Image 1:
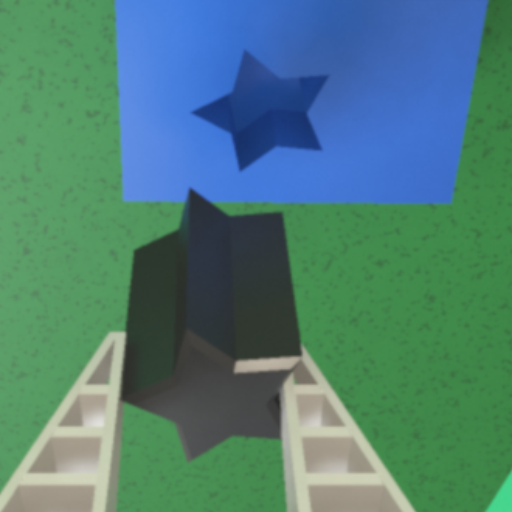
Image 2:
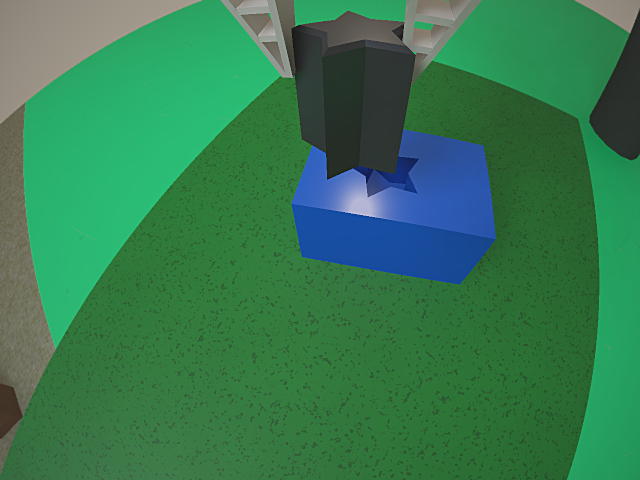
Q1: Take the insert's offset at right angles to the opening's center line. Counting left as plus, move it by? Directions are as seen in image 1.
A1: -12.6 mm
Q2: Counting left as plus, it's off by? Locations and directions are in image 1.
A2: 12.6 mm
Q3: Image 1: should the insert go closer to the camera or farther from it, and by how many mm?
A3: closer to the camera, 15.7 mm
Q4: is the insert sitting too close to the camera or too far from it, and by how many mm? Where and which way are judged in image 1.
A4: too far from the camera, 15.7 mm
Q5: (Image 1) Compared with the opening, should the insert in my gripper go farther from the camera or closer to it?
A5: It should go closer to the camera.
